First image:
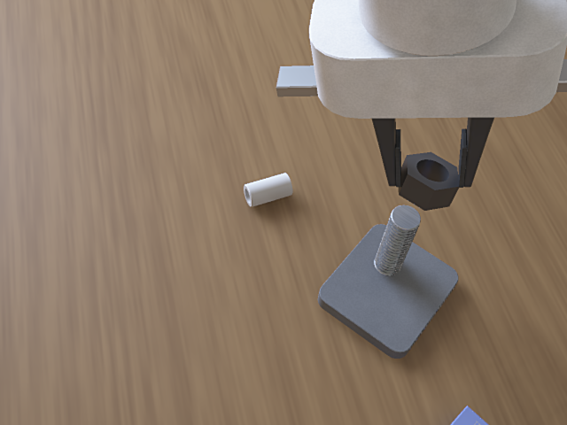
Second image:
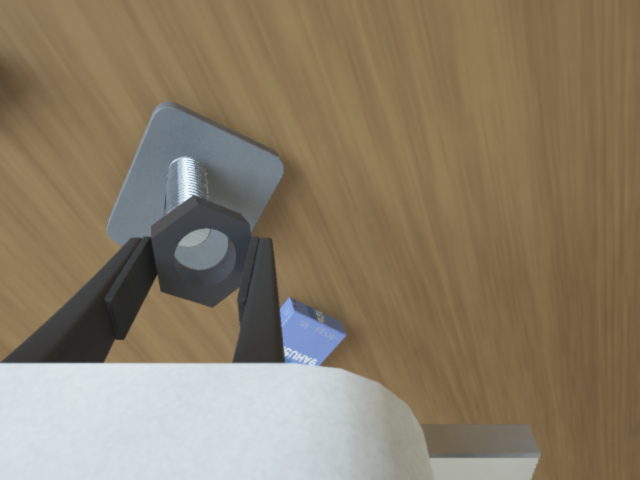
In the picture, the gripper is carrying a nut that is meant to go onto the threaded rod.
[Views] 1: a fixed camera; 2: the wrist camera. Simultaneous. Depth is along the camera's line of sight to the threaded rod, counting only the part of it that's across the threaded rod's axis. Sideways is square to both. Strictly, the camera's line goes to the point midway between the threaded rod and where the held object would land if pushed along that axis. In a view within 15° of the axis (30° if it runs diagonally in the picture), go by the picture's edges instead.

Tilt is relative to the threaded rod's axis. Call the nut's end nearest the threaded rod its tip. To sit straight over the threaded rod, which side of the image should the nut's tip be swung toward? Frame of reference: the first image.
Right
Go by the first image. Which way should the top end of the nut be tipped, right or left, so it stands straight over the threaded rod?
It should be tipped left.
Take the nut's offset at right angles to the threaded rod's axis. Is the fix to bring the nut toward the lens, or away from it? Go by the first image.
Toward the lens, 4.7 mm.
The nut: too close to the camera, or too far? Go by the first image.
Too far
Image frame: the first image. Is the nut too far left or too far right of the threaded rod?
right
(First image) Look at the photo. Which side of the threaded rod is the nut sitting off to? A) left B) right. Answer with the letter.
B
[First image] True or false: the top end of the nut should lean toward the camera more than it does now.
True
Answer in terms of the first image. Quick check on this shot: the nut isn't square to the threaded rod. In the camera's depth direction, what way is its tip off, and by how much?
Toward the camera, 14°
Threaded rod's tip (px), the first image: [406, 216]
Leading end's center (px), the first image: [423, 191]
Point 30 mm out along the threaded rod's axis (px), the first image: [420, 181]
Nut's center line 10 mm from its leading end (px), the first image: [430, 176]
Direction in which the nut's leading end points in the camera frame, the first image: [-0.21, 0.71, 0.67]
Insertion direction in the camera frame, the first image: [-0.08, 0.57, 0.82]
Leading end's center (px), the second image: [200, 243]
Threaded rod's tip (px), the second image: [187, 227]
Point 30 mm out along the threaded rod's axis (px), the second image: [187, 278]
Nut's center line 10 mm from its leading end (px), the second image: [204, 253]
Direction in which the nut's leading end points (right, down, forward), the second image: [-0.32, -0.29, 0.90]
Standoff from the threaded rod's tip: 18.0 mm
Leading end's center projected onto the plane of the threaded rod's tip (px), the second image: [199, 216]
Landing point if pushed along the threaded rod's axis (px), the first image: [414, 212]
